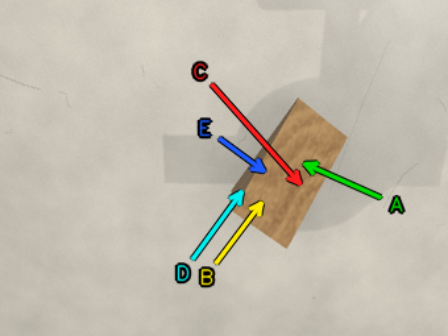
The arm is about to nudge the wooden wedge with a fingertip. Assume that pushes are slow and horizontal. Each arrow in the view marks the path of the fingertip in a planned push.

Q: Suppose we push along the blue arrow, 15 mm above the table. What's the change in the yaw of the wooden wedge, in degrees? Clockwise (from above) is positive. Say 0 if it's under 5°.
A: 0
